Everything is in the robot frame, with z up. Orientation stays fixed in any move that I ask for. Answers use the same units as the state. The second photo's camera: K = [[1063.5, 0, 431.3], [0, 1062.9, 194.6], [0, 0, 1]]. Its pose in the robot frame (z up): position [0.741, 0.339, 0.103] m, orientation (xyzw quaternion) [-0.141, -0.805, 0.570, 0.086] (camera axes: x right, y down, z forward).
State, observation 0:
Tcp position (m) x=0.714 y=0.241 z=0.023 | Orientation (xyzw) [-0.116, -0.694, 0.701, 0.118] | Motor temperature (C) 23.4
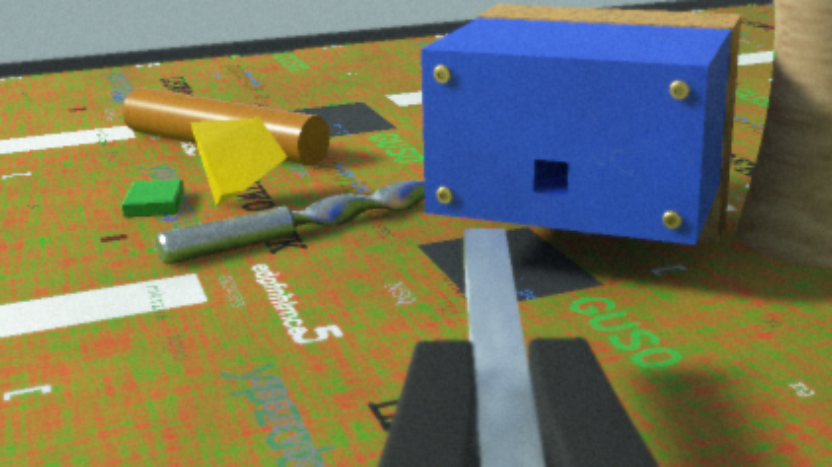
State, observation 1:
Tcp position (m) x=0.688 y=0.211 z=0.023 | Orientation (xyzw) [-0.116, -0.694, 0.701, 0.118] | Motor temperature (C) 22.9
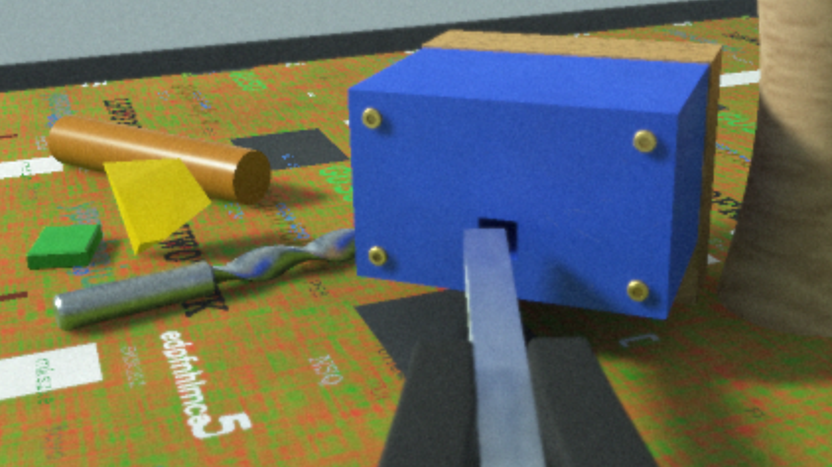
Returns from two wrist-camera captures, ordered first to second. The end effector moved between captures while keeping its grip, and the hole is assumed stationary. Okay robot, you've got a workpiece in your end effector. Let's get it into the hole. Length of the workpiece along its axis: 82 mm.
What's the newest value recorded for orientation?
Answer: [-0.116, -0.694, 0.701, 0.118]
